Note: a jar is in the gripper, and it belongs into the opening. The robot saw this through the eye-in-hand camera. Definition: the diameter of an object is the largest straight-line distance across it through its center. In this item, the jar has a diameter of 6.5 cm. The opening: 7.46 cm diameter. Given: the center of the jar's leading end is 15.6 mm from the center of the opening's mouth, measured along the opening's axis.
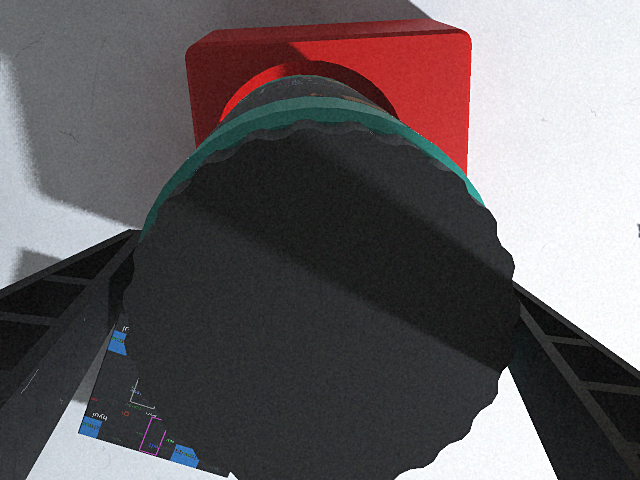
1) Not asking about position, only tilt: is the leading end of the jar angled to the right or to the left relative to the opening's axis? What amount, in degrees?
1° left
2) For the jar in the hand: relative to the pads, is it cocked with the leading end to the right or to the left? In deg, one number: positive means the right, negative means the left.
-2
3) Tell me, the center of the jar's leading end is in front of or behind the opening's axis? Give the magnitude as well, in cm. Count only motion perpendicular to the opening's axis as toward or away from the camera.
0.17 cm in front
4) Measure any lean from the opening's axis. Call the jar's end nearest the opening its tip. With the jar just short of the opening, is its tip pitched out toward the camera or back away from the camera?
Back away from the camera
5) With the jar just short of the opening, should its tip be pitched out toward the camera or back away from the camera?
Out toward the camera
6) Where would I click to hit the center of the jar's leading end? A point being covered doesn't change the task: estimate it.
(304, 167)
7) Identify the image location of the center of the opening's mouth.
(309, 160)
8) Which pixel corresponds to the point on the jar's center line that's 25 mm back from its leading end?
(306, 181)
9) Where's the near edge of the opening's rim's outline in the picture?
(304, 60)
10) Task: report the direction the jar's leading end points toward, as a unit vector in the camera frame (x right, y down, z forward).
[-0.04, -0.29, 0.96]
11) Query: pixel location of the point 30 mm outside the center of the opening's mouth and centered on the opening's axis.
(311, 183)
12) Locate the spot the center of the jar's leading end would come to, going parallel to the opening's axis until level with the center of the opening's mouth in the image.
(304, 156)
